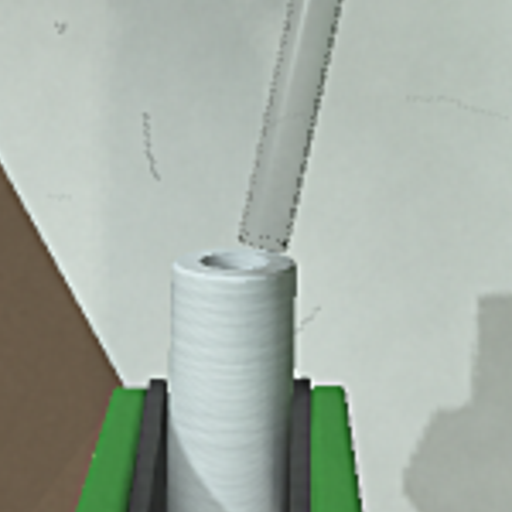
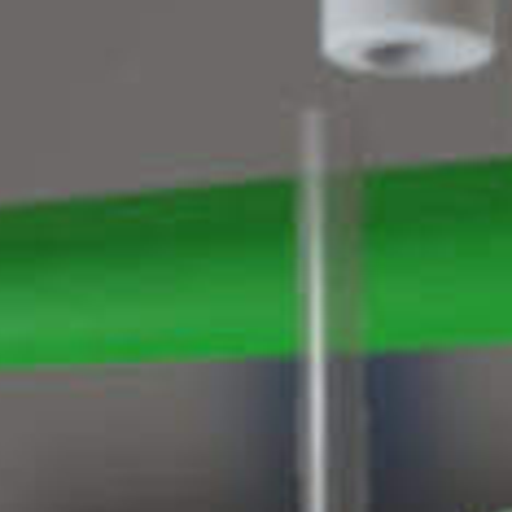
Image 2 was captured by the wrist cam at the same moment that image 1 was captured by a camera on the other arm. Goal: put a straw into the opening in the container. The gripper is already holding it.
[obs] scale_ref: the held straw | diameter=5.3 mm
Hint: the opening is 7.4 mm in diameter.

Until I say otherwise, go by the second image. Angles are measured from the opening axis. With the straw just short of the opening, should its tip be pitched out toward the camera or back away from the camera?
Back away from the camera
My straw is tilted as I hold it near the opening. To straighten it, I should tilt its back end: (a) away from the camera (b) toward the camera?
b
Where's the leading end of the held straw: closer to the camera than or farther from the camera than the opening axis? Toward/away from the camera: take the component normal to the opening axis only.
Farther
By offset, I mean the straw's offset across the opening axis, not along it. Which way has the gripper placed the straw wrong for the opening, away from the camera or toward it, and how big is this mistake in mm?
Away from the camera, 4 mm.
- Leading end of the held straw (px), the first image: [263, 242]
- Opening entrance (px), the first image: [234, 261]
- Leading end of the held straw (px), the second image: [329, 110]
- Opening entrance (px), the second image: [409, 54]
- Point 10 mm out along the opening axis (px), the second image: [409, 180]
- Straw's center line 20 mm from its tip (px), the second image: [331, 358]
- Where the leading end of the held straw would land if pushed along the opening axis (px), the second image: [329, 66]
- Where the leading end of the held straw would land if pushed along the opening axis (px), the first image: [262, 277]
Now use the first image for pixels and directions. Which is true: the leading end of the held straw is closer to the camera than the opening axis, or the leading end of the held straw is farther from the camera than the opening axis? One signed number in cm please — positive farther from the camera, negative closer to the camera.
-0.7
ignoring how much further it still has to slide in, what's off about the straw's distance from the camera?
it's too close
